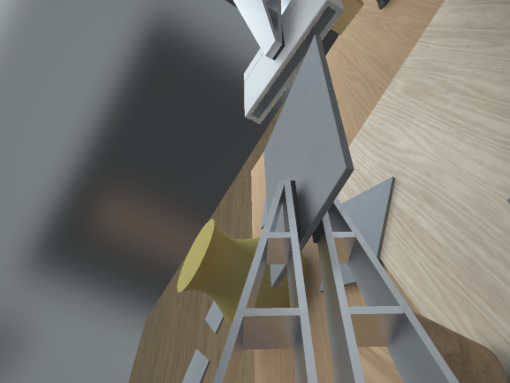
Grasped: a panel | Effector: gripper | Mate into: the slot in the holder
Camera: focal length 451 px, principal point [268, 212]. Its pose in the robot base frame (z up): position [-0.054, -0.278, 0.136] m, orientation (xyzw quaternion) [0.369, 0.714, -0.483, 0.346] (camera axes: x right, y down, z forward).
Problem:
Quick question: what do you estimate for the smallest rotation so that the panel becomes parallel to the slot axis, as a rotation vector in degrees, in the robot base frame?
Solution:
[0, 0, 0]
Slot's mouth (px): [290, 68]
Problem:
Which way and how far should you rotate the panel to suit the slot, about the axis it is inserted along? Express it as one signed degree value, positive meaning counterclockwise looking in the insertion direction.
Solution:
-13°
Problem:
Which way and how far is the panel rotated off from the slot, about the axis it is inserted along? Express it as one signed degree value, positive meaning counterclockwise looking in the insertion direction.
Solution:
+13°
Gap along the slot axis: 0.019 m
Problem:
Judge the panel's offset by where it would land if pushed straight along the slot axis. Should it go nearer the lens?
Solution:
Yes
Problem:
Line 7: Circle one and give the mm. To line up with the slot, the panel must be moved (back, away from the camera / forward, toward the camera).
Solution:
Forward, toward the camera, 2 mm
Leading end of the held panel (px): [289, 100]
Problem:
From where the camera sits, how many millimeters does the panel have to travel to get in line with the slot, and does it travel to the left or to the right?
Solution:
2 mm, to the right
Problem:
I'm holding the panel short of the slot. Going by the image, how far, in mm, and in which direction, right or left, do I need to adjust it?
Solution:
2 mm, right
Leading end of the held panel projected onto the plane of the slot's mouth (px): [285, 73]
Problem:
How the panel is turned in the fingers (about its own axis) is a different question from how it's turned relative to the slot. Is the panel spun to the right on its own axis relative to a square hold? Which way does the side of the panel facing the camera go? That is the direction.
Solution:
Yes
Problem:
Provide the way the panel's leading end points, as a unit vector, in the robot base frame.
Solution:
[-0.53, -0.83, 0.17]
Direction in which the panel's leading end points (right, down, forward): [-0.04, -0.74, 0.67]
